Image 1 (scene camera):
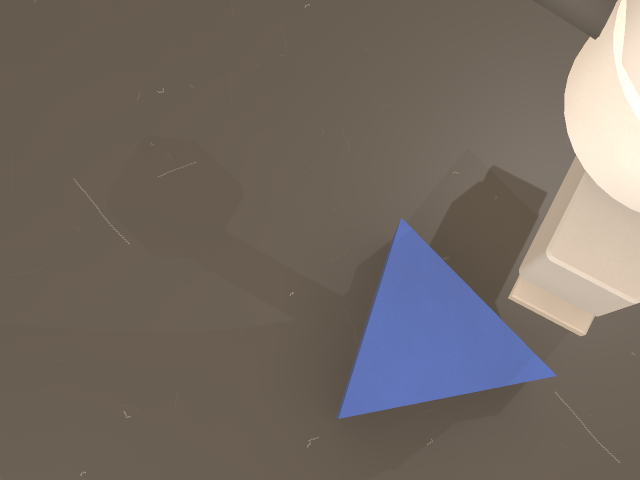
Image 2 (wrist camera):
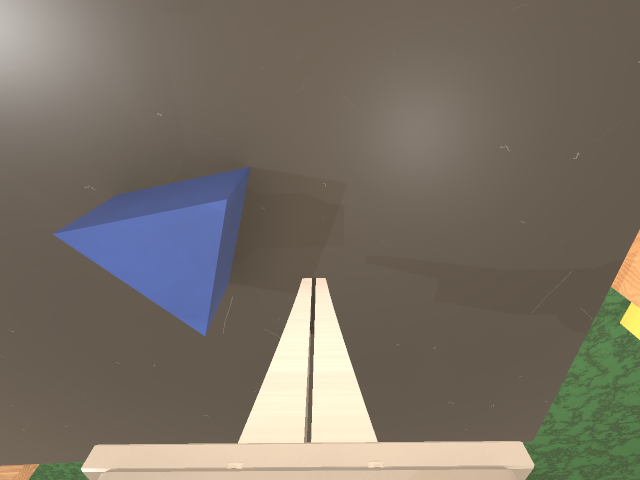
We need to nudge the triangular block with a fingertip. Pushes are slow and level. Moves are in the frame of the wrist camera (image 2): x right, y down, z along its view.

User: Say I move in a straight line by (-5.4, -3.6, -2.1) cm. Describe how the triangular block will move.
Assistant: It slides, and turns counterclockwise by about 35° (seen from above).

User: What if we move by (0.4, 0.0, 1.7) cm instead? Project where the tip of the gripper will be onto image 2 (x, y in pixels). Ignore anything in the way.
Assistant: (321, 276)

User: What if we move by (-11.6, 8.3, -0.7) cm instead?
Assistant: (76, 452)

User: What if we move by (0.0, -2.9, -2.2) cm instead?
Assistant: (313, 220)
